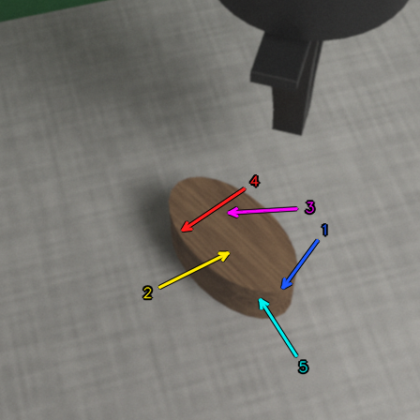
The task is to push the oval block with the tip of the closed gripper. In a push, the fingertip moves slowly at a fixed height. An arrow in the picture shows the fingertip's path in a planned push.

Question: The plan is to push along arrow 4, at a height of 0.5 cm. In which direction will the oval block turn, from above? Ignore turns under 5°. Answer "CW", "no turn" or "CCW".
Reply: CCW
